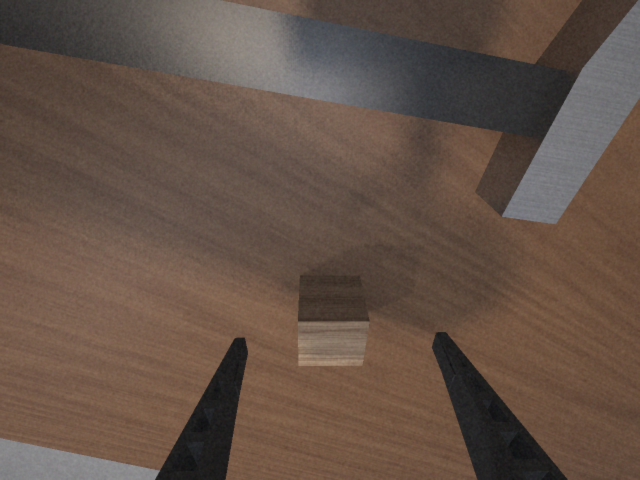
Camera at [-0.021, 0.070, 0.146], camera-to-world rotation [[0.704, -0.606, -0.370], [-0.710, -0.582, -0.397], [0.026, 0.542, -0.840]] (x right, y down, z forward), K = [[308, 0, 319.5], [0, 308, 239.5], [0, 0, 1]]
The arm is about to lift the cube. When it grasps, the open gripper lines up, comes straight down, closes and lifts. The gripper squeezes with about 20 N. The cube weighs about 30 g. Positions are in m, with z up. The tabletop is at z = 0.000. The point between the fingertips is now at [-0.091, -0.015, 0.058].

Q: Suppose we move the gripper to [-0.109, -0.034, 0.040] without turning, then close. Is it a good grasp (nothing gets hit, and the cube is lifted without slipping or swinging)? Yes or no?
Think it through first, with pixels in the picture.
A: Open fingertips: [260, 348] and [413, 343]
Their height above the table: 0.040 m
Way in: clear.
Between the pads: nothing. They close 0.003 m short of it.
Answer: No

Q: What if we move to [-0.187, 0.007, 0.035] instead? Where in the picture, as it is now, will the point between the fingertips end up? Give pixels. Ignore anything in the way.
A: [190, 371]
